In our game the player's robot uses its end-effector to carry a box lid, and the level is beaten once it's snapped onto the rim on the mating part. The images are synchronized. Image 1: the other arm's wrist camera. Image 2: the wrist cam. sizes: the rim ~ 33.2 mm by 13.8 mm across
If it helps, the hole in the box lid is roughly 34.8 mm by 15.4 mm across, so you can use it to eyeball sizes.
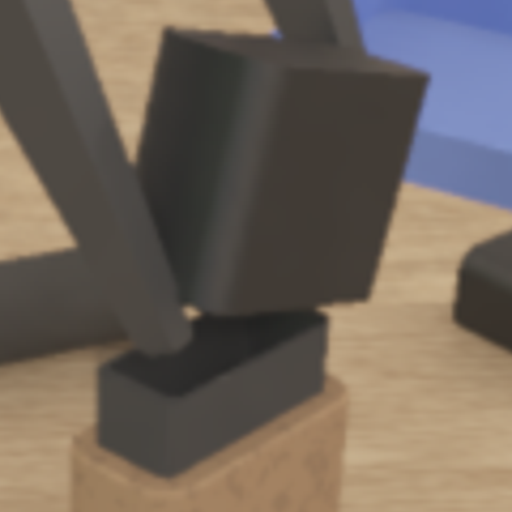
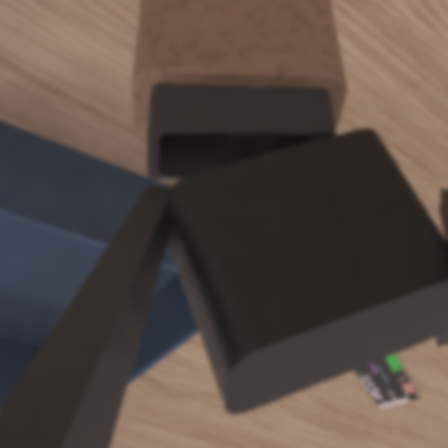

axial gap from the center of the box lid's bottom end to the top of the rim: 6 mm
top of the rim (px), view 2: [241, 156]

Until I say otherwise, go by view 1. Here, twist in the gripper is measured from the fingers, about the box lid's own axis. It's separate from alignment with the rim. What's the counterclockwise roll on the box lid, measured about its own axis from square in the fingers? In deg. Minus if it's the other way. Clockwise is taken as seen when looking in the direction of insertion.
-7
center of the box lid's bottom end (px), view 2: [274, 184]
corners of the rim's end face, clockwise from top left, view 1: [89, 369], [258, 282], [336, 316], [168, 409]
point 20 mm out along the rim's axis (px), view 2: [246, 257]
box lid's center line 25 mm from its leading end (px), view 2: [337, 314]
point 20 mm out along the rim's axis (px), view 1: [221, 199]

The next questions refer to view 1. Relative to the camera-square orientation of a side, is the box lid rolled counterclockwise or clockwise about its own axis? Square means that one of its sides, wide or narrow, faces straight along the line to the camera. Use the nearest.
clockwise

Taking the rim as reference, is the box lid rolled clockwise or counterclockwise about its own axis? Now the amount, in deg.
counterclockwise, 2 degrees

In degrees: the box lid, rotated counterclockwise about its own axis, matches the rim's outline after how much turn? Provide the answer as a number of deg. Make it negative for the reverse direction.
-2
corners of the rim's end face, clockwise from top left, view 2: [146, 129], [339, 132], [327, 181], [146, 179]

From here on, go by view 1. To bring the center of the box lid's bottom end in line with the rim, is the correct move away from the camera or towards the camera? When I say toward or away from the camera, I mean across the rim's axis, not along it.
towards

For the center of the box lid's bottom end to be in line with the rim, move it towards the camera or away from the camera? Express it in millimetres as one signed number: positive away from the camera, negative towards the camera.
-4
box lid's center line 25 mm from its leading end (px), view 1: [292, 92]
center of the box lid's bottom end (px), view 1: [244, 286]
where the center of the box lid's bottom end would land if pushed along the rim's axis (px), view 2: [272, 156]
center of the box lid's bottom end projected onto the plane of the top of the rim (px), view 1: [242, 327]

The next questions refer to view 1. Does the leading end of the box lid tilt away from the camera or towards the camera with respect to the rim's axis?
towards

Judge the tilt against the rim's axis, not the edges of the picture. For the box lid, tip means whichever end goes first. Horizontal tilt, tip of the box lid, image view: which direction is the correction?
Right

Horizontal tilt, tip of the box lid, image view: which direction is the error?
Left

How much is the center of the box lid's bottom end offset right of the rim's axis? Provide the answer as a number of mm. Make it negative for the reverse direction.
+3

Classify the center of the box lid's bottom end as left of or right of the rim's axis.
right
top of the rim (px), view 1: [216, 342]

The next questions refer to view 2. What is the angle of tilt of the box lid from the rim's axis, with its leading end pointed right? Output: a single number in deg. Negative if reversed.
-18

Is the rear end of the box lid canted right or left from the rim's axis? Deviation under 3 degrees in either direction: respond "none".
right

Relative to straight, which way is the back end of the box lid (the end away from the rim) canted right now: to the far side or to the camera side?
Far side

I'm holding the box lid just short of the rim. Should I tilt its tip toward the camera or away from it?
Away from the camera.
